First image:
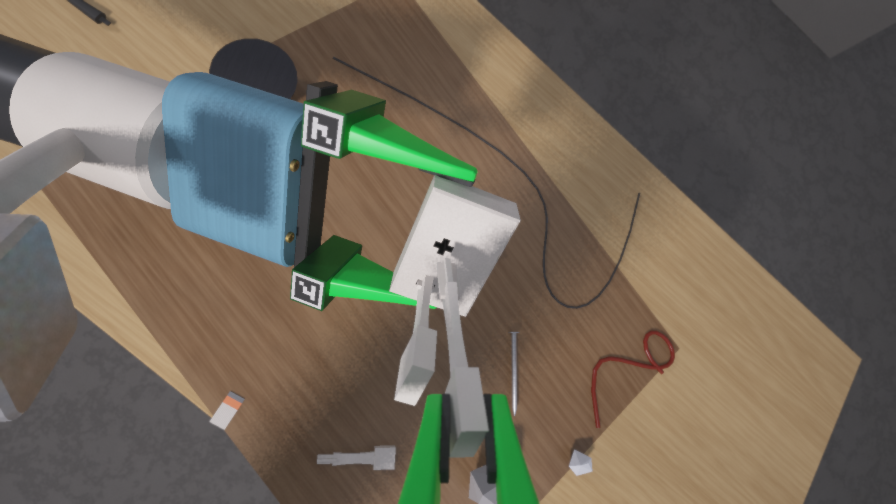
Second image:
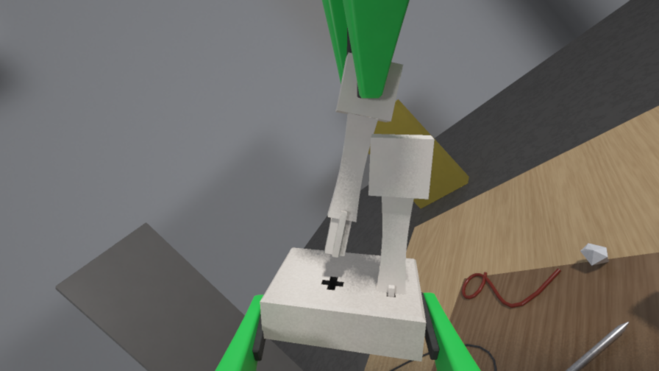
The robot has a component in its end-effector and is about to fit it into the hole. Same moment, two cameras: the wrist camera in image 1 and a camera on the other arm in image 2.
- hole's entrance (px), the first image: [443, 246]
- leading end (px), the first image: [446, 264]
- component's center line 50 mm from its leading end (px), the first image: [460, 387]
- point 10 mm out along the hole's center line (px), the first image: [442, 260]
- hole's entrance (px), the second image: [332, 283]
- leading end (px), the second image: [334, 253]
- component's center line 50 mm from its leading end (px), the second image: [363, 111]
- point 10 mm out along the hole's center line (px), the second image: [332, 258]
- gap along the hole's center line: 1.10 cm
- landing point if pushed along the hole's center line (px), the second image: [334, 280]
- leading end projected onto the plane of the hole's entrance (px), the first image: [446, 248]
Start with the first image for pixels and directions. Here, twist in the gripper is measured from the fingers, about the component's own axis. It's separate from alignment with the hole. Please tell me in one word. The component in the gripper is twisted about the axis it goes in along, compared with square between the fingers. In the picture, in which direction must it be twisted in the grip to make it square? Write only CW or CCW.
CCW
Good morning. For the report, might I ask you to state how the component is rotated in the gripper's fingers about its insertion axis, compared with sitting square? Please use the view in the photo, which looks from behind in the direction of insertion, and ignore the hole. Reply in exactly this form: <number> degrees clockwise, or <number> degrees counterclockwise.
12 degrees clockwise
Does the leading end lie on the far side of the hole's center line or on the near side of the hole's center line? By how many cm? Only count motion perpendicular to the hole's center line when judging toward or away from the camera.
far side, 0.08 cm
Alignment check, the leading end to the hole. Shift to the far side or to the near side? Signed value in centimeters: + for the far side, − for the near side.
-0.08
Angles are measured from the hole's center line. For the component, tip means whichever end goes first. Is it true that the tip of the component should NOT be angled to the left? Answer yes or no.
yes
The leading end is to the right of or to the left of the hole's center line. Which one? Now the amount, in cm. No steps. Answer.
right, 0.14 cm
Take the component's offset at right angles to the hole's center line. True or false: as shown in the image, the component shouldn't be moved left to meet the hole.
False
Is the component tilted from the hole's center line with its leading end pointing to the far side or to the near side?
near side
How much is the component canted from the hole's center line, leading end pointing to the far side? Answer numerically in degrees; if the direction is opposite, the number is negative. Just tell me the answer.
-12
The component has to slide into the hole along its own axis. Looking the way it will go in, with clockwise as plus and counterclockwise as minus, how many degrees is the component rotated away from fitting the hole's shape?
-12°
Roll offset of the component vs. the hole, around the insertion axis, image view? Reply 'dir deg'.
ccw 12
